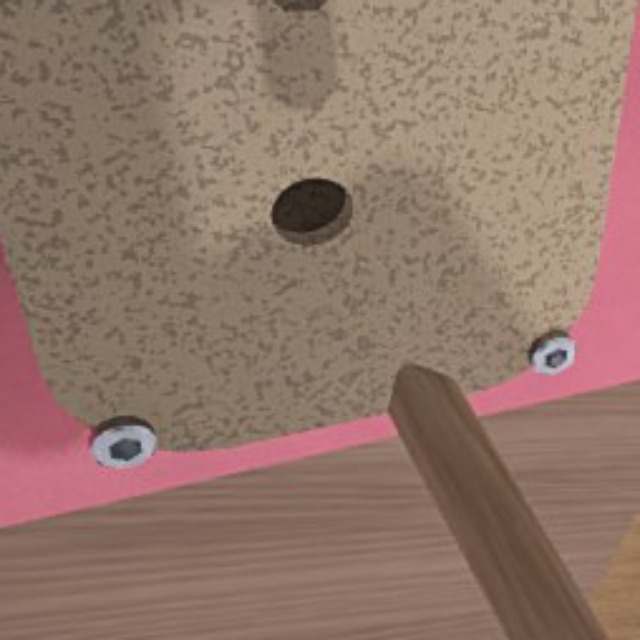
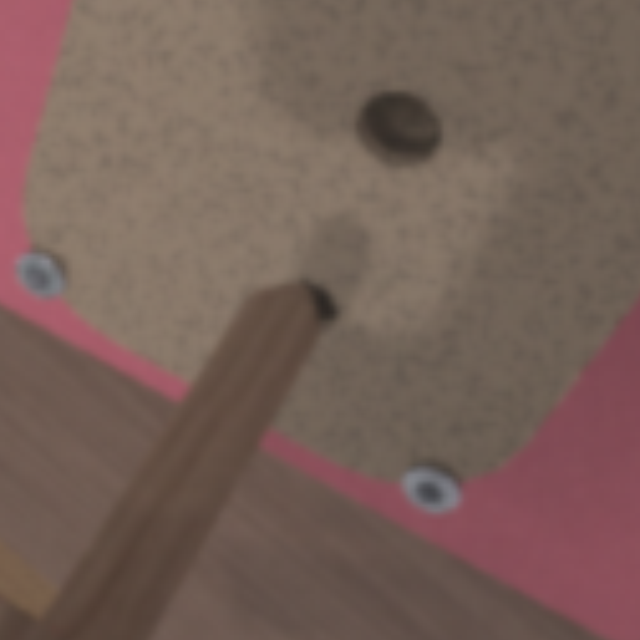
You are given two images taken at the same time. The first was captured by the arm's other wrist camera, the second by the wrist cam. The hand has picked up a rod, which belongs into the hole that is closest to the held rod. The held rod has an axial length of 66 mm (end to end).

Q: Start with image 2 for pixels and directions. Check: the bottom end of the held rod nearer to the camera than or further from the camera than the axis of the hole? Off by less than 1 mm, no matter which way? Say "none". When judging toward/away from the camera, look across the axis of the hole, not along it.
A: none
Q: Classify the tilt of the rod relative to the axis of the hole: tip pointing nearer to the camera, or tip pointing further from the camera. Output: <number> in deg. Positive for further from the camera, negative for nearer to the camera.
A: 0
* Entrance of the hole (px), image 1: [313, 212]
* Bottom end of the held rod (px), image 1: [409, 373]
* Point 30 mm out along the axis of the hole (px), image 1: [422, 406]
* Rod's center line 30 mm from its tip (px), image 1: [552, 628]
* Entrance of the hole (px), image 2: [398, 130]
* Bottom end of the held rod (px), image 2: [297, 294]
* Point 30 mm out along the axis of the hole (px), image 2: [285, 317]
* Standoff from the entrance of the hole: 26.3 mm
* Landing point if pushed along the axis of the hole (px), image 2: [394, 134]
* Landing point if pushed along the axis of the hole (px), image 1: [314, 207]
